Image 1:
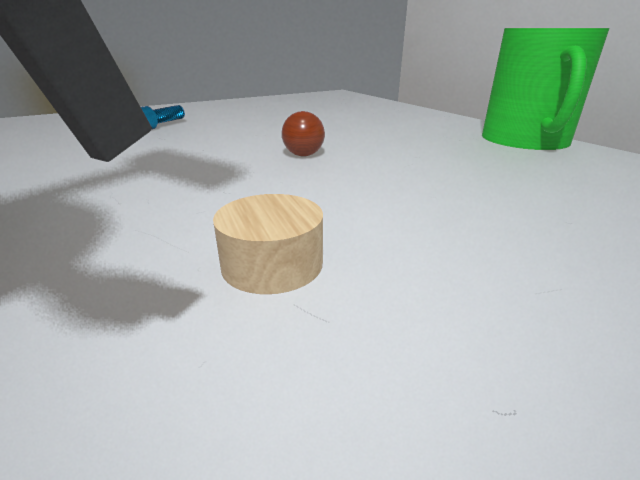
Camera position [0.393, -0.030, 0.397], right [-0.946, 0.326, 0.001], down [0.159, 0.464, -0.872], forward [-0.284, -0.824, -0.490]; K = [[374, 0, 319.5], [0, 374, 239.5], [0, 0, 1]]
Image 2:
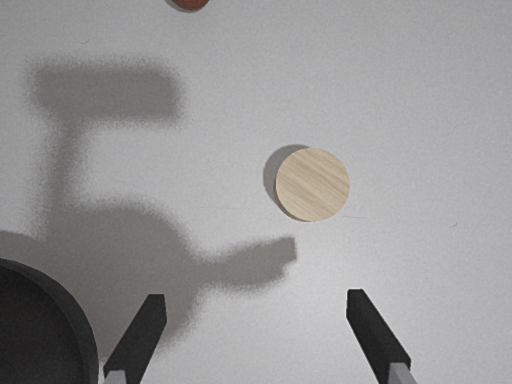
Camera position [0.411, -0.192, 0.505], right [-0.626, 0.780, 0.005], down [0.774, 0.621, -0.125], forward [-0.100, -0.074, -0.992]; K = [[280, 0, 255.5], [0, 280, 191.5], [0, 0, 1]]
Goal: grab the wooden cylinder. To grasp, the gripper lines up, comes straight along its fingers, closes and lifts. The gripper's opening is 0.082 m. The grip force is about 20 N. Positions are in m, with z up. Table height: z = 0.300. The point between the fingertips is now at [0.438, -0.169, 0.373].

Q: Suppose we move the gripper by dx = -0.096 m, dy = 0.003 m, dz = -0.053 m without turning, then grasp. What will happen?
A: A finger hits the wooden cylinder on the way in.
